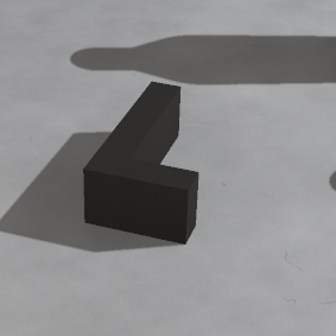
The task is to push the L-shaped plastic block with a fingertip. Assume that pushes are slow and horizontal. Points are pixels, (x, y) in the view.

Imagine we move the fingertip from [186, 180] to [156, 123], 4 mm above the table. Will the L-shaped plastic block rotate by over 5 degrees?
Yes
